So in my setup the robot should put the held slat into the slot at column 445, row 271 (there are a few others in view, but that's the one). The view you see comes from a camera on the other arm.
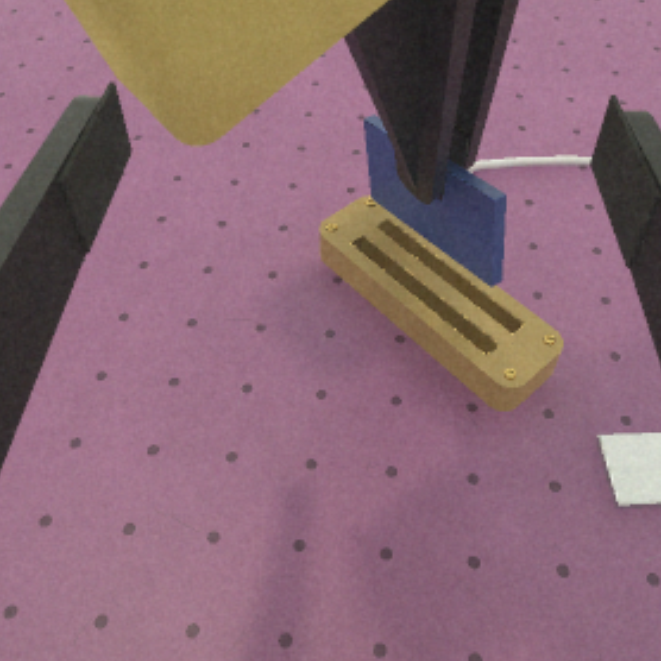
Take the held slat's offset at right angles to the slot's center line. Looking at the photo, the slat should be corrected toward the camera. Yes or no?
Yes

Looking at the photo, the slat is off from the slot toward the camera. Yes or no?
No

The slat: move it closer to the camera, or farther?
Closer

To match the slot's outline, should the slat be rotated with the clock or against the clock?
against

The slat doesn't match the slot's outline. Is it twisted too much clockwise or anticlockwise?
clockwise

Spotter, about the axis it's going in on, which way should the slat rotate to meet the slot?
Counterclockwise

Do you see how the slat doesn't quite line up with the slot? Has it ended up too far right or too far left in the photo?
It's ended up too far left.

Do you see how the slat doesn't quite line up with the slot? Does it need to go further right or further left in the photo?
It needs to go further right.

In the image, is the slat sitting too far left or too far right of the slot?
Left

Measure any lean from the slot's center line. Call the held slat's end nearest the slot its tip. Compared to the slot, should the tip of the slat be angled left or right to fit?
Left.

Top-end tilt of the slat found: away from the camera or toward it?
The top end is tilted 7° away from the camera.

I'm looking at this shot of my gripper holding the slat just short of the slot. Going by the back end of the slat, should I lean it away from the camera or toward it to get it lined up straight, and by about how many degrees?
Toward the camera, 7°

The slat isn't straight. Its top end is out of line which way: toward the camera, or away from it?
away
